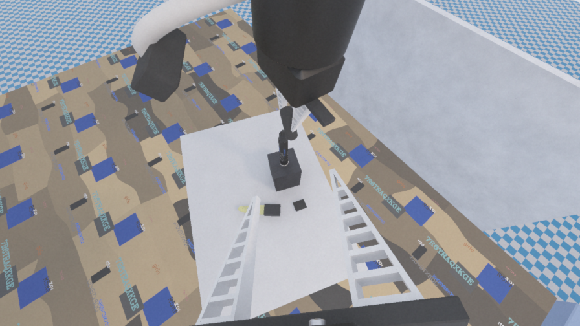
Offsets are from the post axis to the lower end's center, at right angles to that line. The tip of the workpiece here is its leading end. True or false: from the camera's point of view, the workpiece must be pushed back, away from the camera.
True
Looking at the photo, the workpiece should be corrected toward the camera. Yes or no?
No
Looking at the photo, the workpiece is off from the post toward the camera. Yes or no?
Yes
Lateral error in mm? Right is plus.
12.2 mm
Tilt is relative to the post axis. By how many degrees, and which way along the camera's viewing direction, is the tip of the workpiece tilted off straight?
4° toward the camera
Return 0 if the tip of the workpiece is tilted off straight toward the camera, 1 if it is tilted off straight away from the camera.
0
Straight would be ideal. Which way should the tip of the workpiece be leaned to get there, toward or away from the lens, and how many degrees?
Away from the lens, 4°
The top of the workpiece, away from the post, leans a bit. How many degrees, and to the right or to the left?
8° to the left
